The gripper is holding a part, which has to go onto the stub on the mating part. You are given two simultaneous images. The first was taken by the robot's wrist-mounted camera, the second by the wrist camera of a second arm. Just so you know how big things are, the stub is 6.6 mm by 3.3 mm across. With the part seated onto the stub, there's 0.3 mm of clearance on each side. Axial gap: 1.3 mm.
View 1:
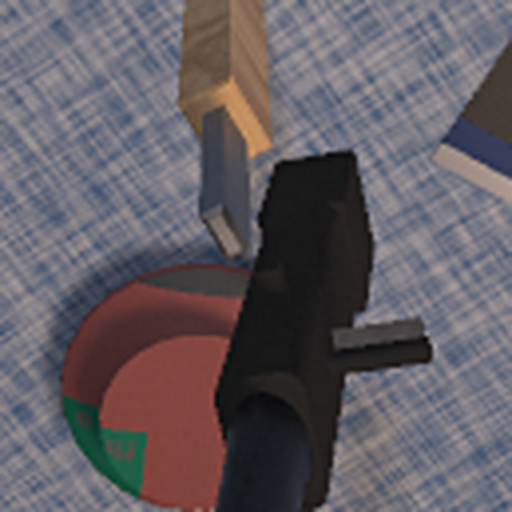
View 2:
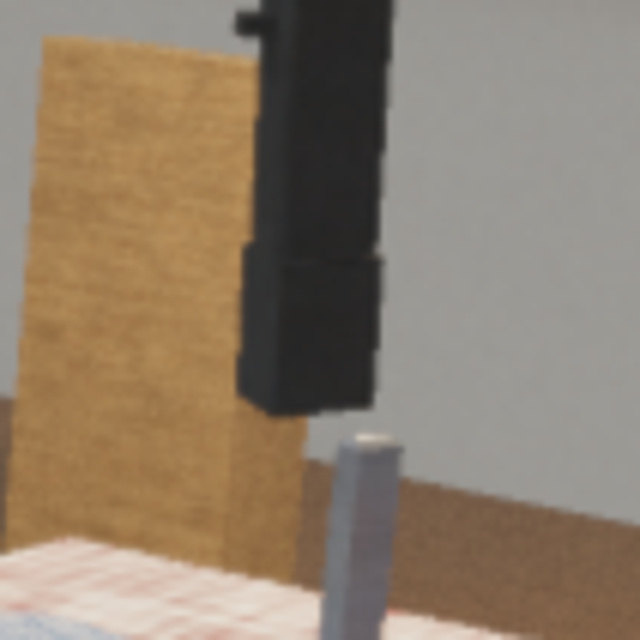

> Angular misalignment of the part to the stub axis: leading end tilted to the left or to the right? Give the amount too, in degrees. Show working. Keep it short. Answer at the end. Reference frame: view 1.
Leading end at (325, 206)
50 mm back along its center line: (278, 413)
If it were straight, that would be at (357, 457)
The difference has a component of 76.3 px to the left
At about 11.65 px/mm, that's 76.3 / 11.65 = 6.5 mm
Its tail end leans asin(6.5 / 50) = 7° that way, so its leading end points to the right
So: 7 deg right
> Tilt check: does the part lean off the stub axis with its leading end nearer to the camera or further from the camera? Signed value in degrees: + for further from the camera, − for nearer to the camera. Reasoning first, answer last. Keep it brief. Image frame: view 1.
If it were straight, the part would be seen about 26° from end-on
It's seen about 21° from end-on
Its tail end leans 26 - 21 = 5° nearer to the camera, so its leading end points further from the camera
So: 5
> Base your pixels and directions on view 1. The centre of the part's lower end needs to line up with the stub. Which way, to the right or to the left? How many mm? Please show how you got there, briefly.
Leading end at (325, 206), stub at (225, 235)
Gap along the axis ≈ 1.3 mm
Pushed straight on, it lands at (324, 201)
Its miss has a component of 101.3 px to the right
Scale that way ≈ 8.7 px/mm
Offset = 101.3 / 8.7 = 11.6 mm
So: 11.6 mm left
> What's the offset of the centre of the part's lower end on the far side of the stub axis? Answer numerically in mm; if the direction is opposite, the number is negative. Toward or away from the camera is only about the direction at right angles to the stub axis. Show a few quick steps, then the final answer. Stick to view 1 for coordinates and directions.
View 1: leading end at (325, 206), stub at (225, 235)
View 2: leading end at (304, 401), stub at (371, 437)
Let g be the gap along the axis, d the offset away from view 1's camera, and s the offset to the right in view 1
s ≈ 11.6 mm
In view 1 it looks -3.2 mm out along the axis: 0.44 g + 0.89 d - 0.06 s = -3.2
In view 2 it looks 3.0 mm out along the axis: 0.98 g + 0.07 d + 0.17 s = 3.0
Solving: g = 1.3 mm, d = -3.5 mm
So: -3.5
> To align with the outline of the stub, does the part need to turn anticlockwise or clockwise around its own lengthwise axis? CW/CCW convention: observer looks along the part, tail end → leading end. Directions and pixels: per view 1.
Anticlockwise
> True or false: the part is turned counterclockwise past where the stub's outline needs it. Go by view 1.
False
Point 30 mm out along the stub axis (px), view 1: (225, 371)
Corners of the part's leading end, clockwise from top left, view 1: (273, 161), (354, 147), (376, 251), (296, 263)
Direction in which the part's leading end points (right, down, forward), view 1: [0.14, -0.30, 0.95]
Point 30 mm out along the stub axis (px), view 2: (401, 150)
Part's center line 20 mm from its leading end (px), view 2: (315, 222)
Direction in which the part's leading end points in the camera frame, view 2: [-0.10, 0.94, 0.33]
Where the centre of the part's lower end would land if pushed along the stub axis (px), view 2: (303, 413)
